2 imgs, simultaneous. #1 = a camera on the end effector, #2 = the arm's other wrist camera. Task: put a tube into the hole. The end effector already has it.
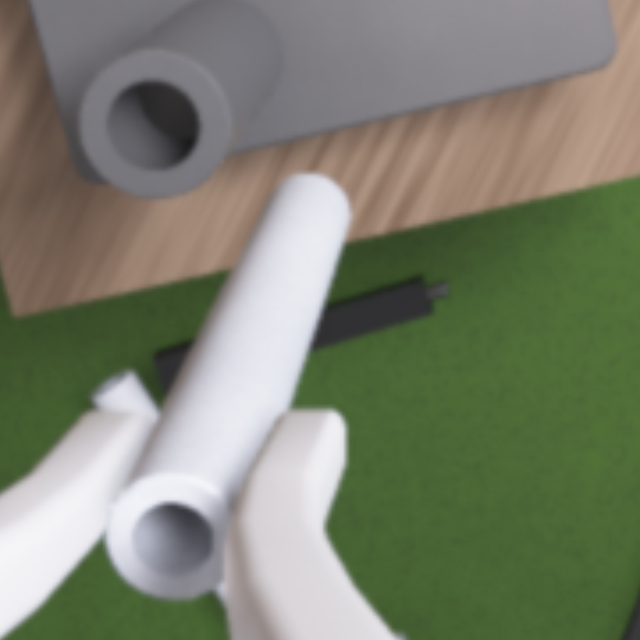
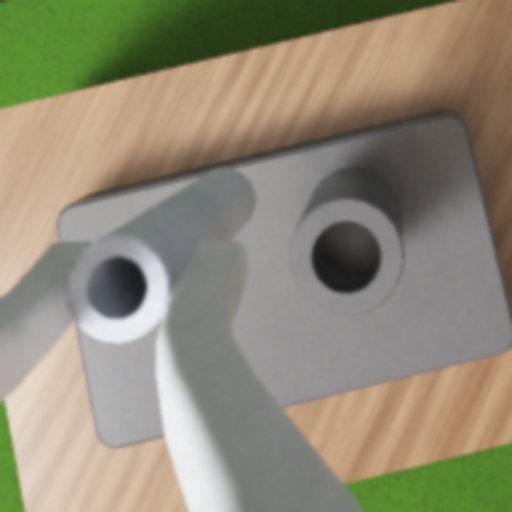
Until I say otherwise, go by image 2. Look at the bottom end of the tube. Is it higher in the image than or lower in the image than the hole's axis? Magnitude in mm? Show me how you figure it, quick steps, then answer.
Tip at [224, 200], hole at [346, 257]
Gap along the axis ≈ 5.4 mm
Pushed straight in, it lands at [228, 196]
Its miss has a component of 61.1 px up in the image
Scale that way ≈ 5.67 px/mm
Offset = 61.1 / 5.67 = 10.8 mm
=> 10.8 mm higher
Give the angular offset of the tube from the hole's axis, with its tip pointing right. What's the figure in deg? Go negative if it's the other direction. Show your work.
Tip at [224, 200]
50 mm back along its center line: [168, 247]
If it were straight, that would be at [169, 259]
The difference has a component of 2.1 px left
At about 7.46 px/mm, that's 2.1 / 7.46 = 0.3 mm
Its back end leans asin(0.3 / 50) = 0° that way
=> 0
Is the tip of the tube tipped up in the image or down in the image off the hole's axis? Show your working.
Tip at [224, 200]
50 mm back along its center line: [168, 247]
If it were straight, that would be at [169, 259]
The difference has a component of 12.4 px up in the image
At about 7.71 px/mm, that's 12.4 / 7.71 = 1.6 mm
Its back end leans asin(1.6 / 50) = 2° that way, so its tip points down in the image
=> Down
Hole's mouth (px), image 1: [153, 125]
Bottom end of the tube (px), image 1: [307, 214]
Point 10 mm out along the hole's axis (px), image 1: [134, 145]
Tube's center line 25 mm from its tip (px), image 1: [276, 288]
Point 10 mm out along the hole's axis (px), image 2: [344, 269]
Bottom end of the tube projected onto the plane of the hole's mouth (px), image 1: [313, 202]
